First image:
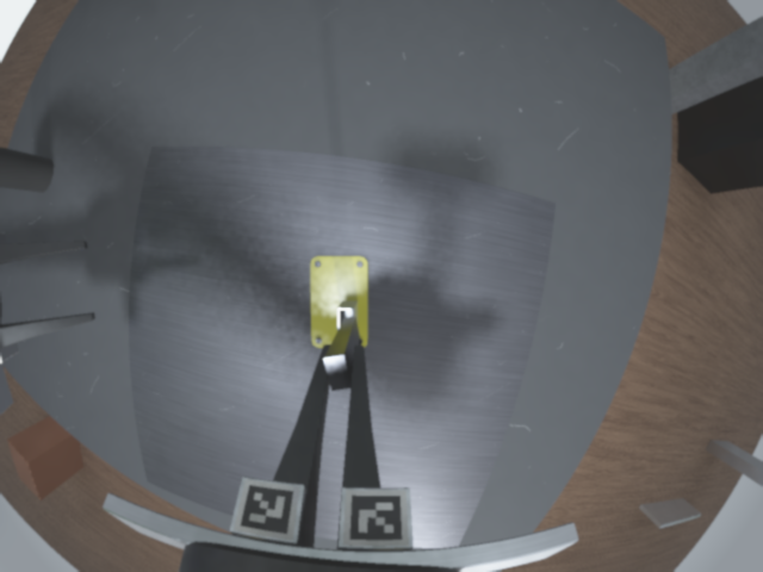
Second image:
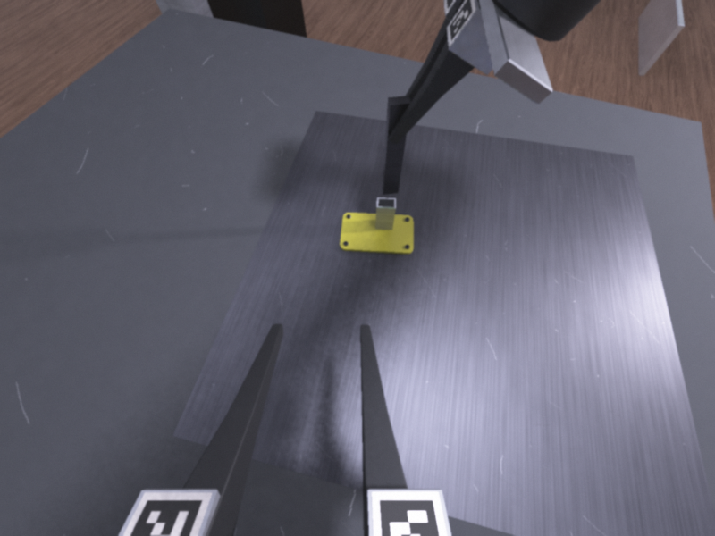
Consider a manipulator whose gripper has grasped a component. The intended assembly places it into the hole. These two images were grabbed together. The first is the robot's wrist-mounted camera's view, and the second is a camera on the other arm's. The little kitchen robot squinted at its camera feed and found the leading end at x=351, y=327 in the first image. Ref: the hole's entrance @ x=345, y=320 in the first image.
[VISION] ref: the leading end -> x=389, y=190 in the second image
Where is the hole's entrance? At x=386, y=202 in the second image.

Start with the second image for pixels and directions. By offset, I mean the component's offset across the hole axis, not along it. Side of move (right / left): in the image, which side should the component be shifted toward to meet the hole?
Left
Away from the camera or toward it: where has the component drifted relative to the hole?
Away from it
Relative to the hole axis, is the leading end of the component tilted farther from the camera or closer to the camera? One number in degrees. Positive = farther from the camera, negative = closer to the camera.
-1
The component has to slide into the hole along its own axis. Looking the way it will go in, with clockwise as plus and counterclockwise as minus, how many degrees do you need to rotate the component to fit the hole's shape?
+11°
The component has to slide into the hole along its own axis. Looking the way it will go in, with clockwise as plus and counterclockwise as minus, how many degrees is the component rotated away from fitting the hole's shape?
-11°
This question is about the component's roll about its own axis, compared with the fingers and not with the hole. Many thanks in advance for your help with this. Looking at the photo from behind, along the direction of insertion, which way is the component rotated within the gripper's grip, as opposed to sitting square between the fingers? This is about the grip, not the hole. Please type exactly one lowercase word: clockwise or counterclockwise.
counterclockwise
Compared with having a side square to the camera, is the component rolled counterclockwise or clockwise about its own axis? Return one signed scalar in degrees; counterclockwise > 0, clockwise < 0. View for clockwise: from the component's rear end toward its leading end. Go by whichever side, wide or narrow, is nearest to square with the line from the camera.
14
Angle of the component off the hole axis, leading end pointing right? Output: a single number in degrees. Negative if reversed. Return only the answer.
0
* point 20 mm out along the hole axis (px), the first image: x=342, y=327
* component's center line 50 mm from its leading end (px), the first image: x=344, y=351
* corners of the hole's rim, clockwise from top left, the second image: x=378, y=198, x=394, y=199, x=394, y=207, x=378, y=206
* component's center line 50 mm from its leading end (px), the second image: x=395, y=139
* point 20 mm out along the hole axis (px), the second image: x=388, y=186
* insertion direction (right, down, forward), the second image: [0.02, 0.44, 0.90]
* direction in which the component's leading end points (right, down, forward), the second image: [0.02, 0.45, 0.89]
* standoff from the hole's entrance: 10 mm
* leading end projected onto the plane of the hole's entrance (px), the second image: x=388, y=198
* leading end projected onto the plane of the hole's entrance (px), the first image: x=353, y=323
